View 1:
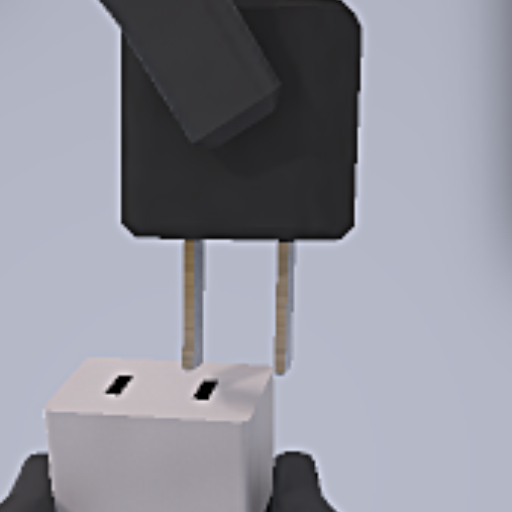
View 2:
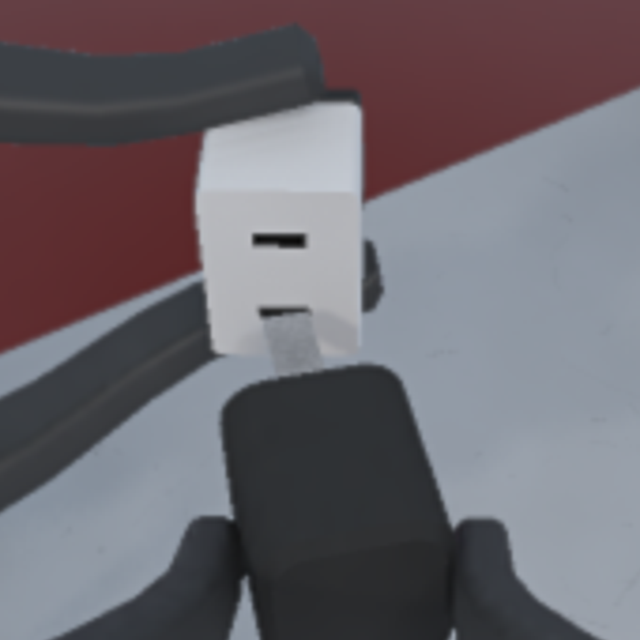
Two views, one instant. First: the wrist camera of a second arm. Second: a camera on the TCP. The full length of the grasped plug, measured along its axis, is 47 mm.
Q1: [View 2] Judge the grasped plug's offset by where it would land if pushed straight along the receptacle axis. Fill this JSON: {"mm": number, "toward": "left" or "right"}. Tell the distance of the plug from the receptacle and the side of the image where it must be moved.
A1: {"mm": 1.6, "toward": "left"}
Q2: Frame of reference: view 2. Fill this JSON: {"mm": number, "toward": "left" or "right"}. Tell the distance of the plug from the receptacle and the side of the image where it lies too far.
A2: {"mm": 1.6, "toward": "right"}
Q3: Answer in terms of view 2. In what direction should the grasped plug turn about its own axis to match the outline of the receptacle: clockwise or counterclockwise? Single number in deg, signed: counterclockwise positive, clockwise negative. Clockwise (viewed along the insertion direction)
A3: -1
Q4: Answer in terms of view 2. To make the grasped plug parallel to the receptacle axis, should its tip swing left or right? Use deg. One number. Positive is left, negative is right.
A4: -14
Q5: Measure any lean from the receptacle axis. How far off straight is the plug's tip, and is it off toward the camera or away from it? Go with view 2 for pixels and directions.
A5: 2°, away from the camera
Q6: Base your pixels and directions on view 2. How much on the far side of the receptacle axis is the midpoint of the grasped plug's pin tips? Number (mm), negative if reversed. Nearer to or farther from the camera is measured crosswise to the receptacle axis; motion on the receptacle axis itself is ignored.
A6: 10.7
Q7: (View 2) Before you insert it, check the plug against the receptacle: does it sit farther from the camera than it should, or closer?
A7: Farther
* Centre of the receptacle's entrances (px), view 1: (161,387)
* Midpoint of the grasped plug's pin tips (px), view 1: (237,370)
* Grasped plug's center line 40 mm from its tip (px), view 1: (243,67)
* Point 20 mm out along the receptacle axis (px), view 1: (154,248)
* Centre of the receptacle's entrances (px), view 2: (281,277)
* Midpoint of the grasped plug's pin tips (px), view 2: (288,351)
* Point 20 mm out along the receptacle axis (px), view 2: (273,382)
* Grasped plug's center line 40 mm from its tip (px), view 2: (349,572)
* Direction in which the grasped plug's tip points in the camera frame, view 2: [-0.23, -0.74, 0.63]
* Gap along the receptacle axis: 2.9 mm
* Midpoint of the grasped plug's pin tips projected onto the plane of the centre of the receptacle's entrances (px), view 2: (289,336)
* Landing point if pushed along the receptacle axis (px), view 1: (237,390)
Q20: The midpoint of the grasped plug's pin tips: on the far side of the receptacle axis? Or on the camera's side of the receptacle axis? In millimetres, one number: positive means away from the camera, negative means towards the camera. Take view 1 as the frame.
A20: -2.1
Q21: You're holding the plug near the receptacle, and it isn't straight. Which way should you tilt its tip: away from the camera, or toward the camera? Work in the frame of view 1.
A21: away
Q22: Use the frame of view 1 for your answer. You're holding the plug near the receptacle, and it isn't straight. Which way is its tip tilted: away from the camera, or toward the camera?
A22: toward
